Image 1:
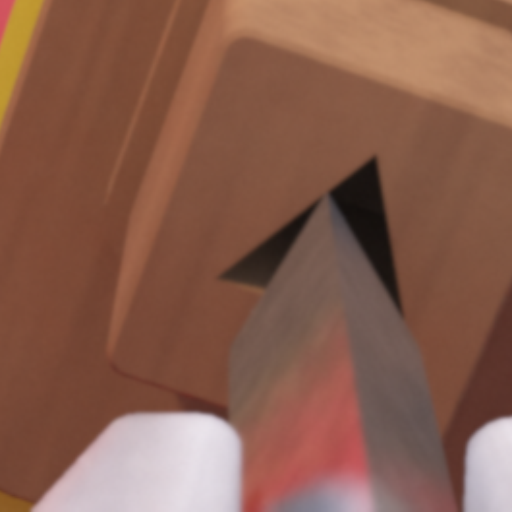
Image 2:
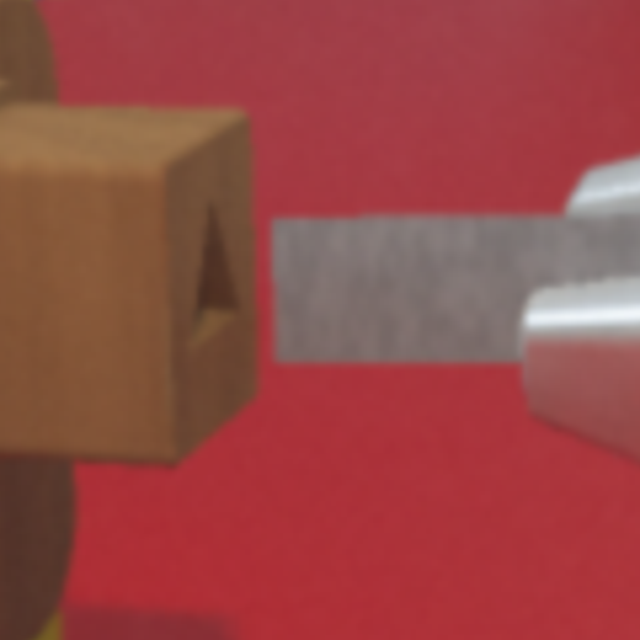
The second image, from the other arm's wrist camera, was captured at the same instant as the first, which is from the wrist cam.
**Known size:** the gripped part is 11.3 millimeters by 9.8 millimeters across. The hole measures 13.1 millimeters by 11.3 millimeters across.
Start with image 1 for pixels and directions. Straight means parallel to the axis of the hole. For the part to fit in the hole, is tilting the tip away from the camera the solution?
No
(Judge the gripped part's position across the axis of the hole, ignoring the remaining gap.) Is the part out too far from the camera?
No
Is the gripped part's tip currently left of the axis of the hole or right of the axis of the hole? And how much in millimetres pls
0.7 mm left
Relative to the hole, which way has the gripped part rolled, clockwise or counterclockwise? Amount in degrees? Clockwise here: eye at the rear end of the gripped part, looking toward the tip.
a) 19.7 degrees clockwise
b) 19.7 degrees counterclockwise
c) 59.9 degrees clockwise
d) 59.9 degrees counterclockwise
b
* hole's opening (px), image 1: (333, 259)
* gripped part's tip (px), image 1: (325, 296)
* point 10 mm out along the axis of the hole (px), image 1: (339, 334)
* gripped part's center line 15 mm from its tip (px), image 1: (339, 416)
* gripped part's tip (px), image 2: (286, 287)
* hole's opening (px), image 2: (214, 285)
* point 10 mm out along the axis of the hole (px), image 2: (333, 291)
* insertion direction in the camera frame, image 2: [-0.95, -0.05, 0.31]
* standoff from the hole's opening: 6.3 mm
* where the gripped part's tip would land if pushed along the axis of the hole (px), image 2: (210, 284)
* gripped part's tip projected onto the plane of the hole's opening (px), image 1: (322, 250)
